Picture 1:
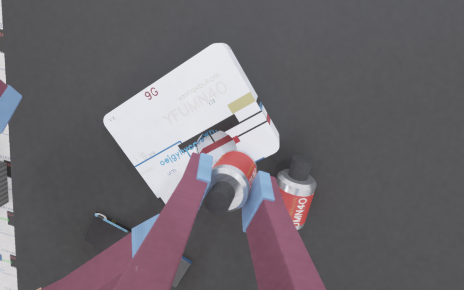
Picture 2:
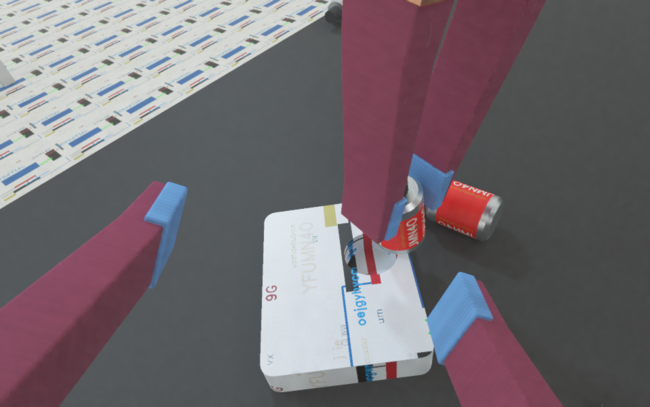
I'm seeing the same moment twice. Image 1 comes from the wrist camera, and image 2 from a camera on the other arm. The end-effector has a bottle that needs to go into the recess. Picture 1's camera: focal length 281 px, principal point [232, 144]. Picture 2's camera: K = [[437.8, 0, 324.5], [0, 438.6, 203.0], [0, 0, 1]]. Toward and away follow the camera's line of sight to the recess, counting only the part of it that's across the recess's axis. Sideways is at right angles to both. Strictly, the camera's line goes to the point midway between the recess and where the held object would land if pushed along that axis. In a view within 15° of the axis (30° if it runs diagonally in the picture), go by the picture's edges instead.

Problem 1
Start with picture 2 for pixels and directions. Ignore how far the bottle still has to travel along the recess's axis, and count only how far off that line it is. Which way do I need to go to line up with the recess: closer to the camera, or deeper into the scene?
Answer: Closer to the camera.
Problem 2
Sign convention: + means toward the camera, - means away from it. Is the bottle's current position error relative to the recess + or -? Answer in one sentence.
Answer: The error is -.
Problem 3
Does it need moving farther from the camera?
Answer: No.
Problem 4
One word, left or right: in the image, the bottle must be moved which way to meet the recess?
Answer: left
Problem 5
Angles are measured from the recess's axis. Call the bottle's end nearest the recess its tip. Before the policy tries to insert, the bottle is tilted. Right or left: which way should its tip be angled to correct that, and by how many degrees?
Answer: Left, 5 degrees
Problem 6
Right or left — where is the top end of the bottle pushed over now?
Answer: It is pushed over to the left.
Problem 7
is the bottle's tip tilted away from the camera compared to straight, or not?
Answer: yes
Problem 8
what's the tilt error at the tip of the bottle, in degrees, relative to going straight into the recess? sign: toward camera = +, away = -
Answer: -4°
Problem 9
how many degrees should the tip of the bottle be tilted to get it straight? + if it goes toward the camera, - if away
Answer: +4°
